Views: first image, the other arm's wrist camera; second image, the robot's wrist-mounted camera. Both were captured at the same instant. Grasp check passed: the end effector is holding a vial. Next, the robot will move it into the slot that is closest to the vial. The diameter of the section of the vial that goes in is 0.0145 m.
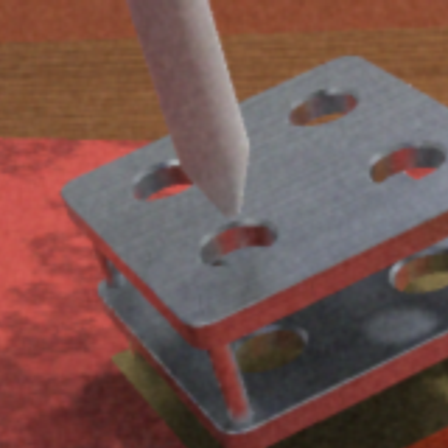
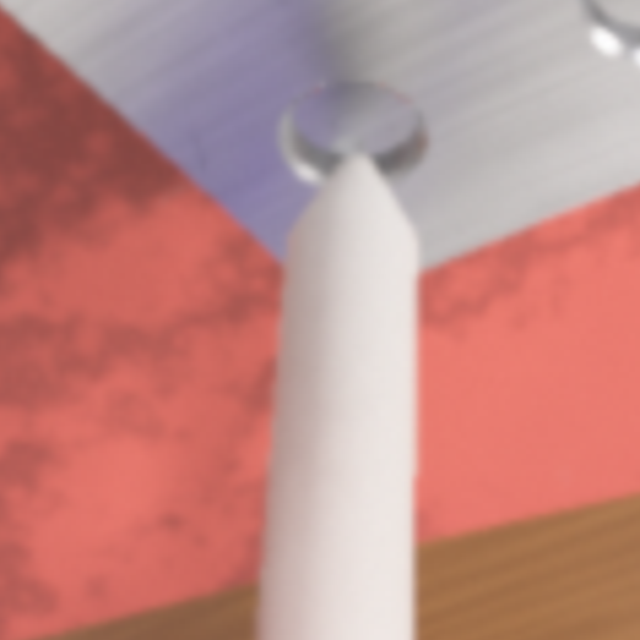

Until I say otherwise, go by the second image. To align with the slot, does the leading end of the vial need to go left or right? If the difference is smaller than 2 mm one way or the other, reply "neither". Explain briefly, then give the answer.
Tip at (356, 165), slot at (353, 138)
Gap along the axis ≈ 6.1 mm
Pushed straight in, it lands at (358, 132)
Its miss has a component of 4.9 px right
Scale that way ≈ 8.3 px/mm
Offset = 4.9 / 8.3 = 0.6 mm
Answer: neither
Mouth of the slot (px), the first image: (236, 241)
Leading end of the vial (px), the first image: (232, 212)
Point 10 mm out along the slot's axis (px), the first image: (223, 198)
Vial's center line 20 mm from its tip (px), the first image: (204, 123)
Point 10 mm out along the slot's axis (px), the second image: (349, 193)
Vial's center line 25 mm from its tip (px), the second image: (347, 328)
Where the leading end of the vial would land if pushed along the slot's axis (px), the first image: (240, 239)
